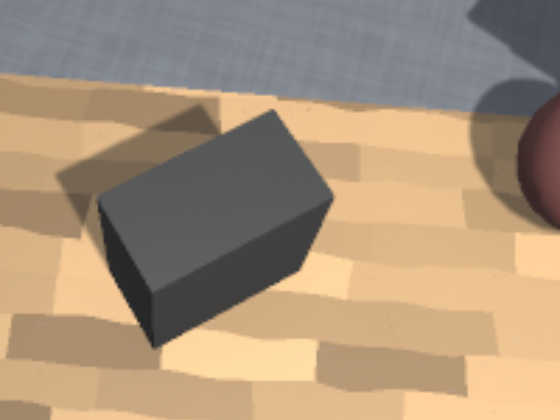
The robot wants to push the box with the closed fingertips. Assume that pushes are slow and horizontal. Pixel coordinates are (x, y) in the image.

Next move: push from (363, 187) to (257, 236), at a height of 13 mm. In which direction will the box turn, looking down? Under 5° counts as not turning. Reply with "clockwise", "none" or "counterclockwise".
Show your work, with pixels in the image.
In the image, it goes mostly left.
The center of mass is at (209, 237). Projected to the push's height, it's at (206, 260).
The push's line passes through the center of mass.
Pushing left, through the center of mass, slides it with almost no turn.
Answer: none
